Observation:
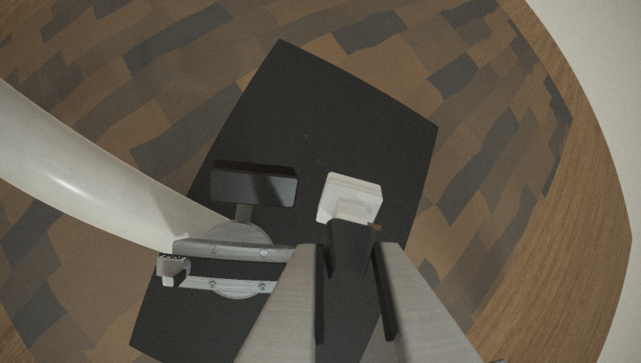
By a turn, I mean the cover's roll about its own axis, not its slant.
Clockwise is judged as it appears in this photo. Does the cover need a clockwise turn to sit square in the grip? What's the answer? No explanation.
no

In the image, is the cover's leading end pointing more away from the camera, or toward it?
away

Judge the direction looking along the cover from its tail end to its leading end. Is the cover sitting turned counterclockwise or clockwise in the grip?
clockwise
